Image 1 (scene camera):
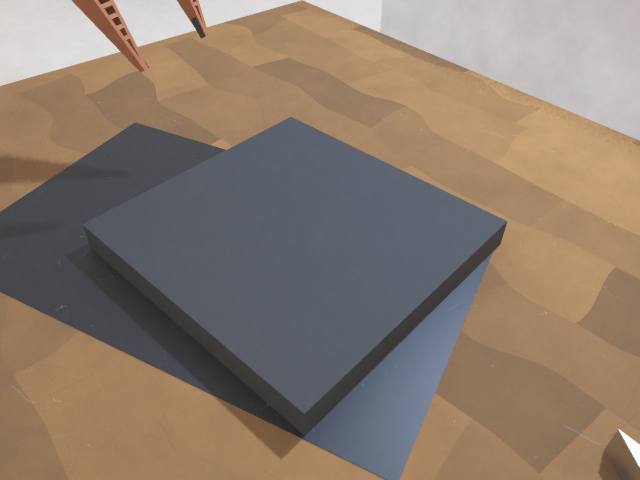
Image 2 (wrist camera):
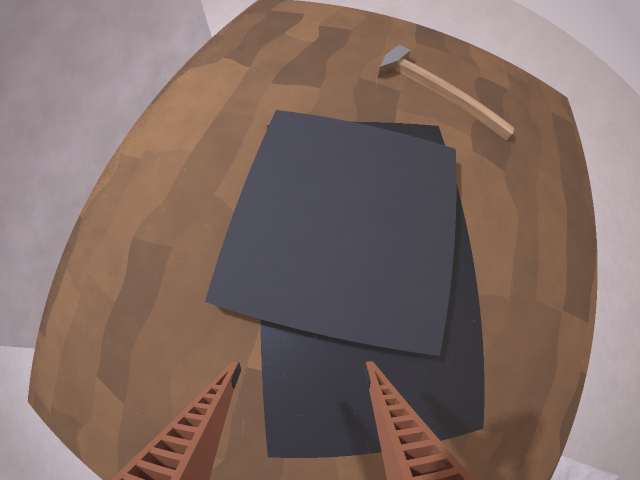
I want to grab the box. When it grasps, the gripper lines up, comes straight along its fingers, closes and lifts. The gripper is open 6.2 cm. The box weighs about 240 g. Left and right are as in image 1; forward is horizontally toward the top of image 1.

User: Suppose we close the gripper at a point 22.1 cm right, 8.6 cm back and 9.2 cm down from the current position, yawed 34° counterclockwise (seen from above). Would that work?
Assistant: No.
